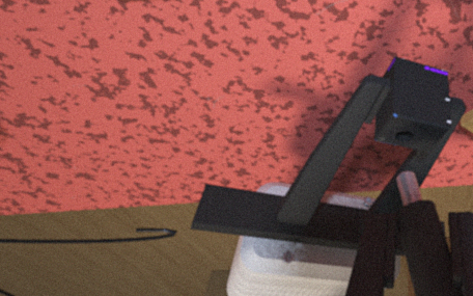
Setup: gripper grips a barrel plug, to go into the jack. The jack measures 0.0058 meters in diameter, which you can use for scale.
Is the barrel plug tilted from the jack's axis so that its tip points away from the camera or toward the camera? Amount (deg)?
away, 2°
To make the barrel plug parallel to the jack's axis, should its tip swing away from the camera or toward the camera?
toward
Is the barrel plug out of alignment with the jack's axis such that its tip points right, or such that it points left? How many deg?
left, 15°
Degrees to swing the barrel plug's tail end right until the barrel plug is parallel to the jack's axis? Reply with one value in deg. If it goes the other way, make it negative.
-15
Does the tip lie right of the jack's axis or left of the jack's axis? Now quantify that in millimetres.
right, 0.3 mm
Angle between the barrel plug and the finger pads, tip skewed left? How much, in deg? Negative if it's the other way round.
15
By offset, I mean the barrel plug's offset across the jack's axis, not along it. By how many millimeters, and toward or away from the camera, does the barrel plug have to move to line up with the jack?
1.8 mm toward the camera.
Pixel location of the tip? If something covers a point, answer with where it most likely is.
(404, 174)
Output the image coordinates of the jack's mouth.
(404, 136)
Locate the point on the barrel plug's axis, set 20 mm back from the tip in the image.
(424, 243)
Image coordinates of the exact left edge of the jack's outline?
(394, 136)
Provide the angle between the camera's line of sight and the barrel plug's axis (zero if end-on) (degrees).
63°
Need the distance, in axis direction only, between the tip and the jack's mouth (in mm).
11.6 mm
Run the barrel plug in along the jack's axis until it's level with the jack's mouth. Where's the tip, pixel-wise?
(405, 139)
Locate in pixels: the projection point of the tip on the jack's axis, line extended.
(403, 171)
